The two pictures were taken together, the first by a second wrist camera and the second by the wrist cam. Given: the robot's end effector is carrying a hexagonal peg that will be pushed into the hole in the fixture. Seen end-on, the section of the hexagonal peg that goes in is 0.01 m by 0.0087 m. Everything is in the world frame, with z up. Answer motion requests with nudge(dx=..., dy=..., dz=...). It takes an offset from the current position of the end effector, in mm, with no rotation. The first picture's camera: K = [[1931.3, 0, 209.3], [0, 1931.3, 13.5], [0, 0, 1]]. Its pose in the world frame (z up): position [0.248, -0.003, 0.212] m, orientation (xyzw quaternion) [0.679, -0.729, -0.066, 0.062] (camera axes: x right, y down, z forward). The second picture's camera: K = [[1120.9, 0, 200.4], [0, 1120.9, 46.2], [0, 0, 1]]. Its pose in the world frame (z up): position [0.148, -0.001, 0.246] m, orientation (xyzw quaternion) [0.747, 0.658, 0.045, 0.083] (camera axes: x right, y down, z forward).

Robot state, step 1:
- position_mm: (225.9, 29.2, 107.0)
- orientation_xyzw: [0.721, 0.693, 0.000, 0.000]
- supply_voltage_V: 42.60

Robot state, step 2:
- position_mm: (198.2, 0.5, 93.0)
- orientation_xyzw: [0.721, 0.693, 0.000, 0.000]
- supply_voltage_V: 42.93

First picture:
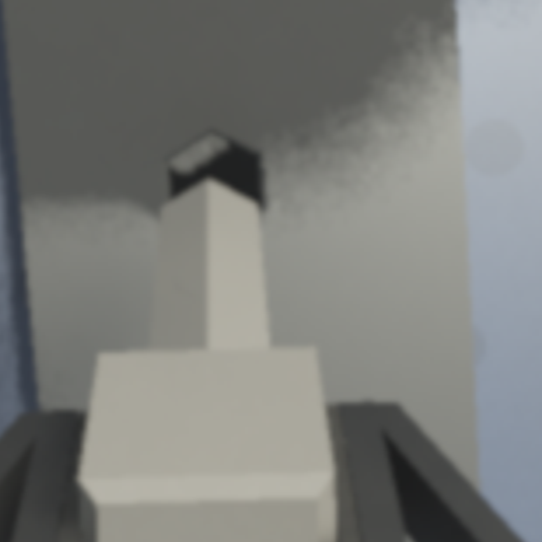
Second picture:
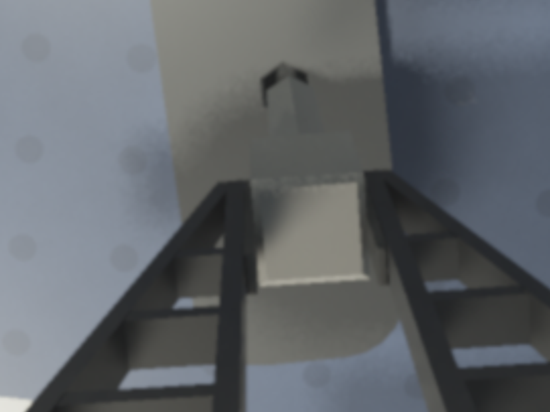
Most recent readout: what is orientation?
[0.721, 0.693, 0.000, 0.000]

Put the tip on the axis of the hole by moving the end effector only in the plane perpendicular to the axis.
nudge(dx=0.6, dy=-0.5, dz=0.0)
